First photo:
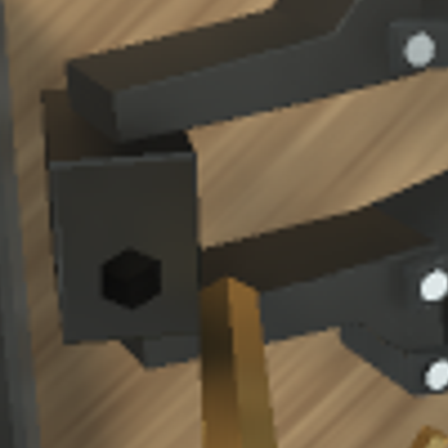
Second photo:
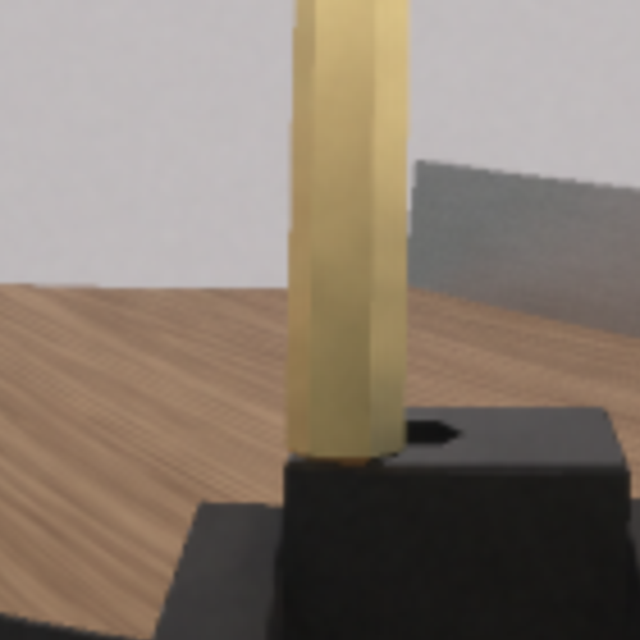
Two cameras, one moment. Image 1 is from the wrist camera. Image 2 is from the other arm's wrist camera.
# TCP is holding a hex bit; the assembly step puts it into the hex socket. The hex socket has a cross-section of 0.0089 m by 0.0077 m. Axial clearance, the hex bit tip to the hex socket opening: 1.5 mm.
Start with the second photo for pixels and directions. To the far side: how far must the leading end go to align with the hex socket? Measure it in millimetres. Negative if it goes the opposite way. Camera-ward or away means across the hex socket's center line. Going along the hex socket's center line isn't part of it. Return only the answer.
11.7

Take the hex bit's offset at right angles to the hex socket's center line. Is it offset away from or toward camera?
Toward

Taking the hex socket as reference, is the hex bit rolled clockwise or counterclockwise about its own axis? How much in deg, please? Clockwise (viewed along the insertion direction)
Clockwise, 2°

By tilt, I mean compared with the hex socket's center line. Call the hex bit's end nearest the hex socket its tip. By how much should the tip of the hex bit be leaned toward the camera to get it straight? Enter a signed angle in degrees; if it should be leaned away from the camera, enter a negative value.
-7°

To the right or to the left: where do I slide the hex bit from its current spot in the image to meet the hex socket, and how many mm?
To the right, 4.8 mm

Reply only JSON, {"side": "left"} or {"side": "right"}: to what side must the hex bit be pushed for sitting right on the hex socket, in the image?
{"side": "right"}

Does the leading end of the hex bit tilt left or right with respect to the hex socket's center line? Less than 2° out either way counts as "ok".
ok

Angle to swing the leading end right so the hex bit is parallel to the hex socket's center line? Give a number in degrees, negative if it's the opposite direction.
0

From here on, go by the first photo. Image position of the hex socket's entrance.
[131, 279]

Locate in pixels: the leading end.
[227, 304]

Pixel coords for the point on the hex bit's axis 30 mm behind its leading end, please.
[236, 413]

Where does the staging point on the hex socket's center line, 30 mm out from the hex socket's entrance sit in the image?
[158, 380]

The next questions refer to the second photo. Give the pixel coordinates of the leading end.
[344, 455]

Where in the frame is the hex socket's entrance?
[409, 433]

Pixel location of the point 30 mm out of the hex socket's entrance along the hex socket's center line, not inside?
[415, 65]

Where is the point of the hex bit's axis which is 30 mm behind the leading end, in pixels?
[350, 49]

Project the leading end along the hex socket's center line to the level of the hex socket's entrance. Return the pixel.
[344, 475]

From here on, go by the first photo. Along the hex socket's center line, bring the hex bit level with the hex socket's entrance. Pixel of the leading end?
[225, 300]
